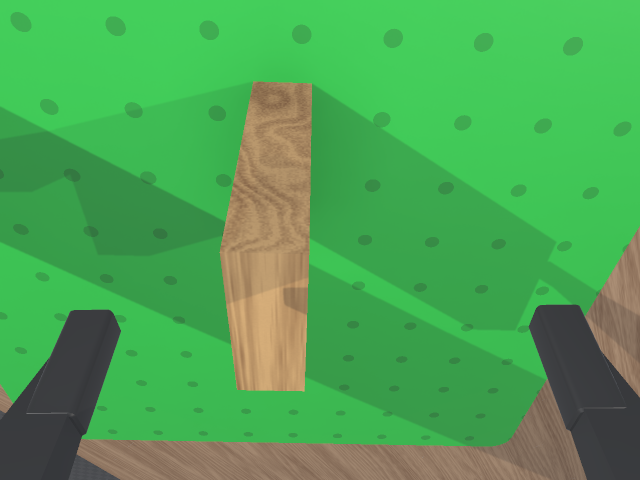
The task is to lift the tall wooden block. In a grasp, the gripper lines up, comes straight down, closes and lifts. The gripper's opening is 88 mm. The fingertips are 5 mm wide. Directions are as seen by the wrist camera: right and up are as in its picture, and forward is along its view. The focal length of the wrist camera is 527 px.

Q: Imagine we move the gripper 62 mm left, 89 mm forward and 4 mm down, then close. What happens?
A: A finger hits the tall wooden block on the way in.

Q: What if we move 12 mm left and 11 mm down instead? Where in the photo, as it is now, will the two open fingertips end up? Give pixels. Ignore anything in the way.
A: [60, 372] and [473, 368]

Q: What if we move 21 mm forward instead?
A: [149, 307] and [497, 303]

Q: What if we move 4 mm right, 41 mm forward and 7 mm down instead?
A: [186, 323] and [489, 320]

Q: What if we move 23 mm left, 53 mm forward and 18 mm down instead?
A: [110, 352] and [390, 349]

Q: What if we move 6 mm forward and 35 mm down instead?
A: [127, 472] and [521, 468]

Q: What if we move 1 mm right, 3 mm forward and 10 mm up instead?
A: [126, 274] and [529, 270]

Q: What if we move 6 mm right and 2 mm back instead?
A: [143, 322] and [566, 317]

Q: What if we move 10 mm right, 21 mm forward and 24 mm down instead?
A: [188, 403] and [537, 400]
